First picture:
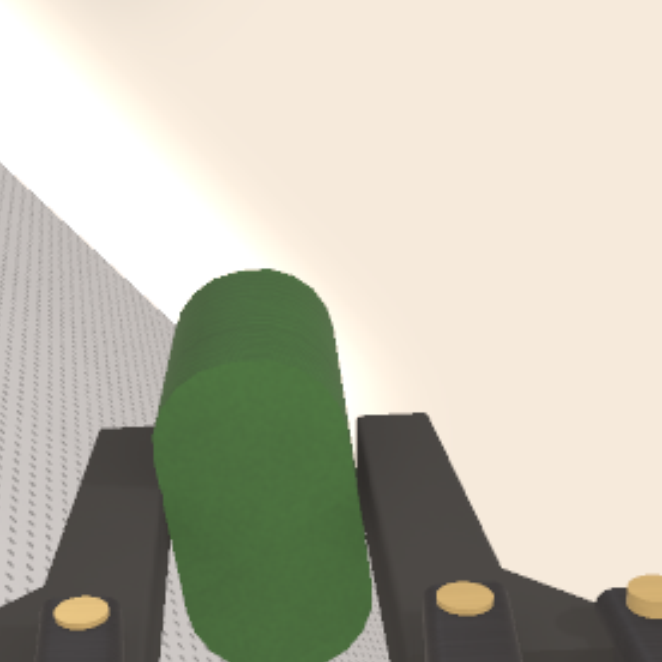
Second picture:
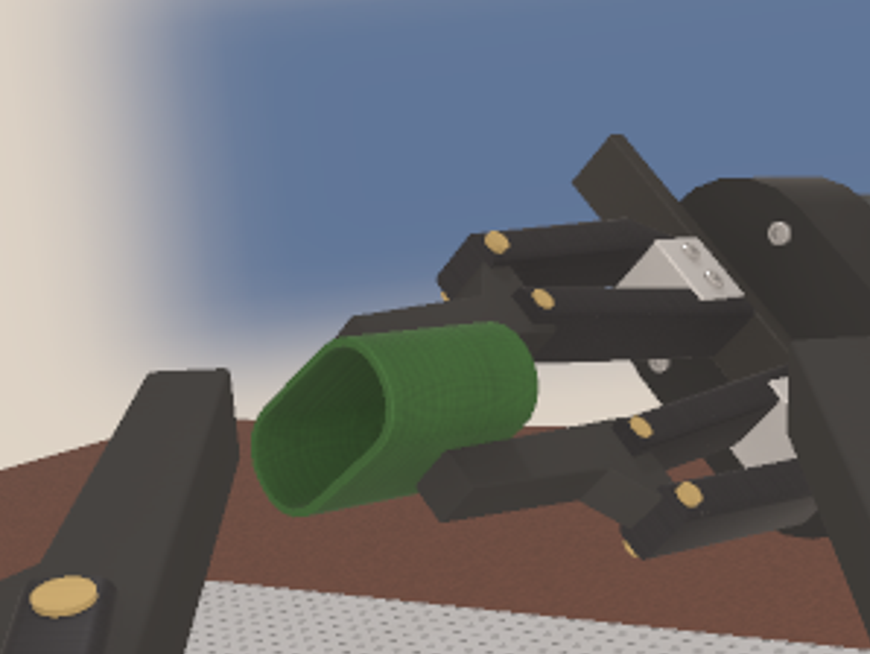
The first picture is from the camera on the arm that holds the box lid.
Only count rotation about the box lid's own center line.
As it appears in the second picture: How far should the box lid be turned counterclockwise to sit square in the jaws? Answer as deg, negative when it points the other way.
7
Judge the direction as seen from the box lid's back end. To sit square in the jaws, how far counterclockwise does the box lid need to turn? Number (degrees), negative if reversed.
-7
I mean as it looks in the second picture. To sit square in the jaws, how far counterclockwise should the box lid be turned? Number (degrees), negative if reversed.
7
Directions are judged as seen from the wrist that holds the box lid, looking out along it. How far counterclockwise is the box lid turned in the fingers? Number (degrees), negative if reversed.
7
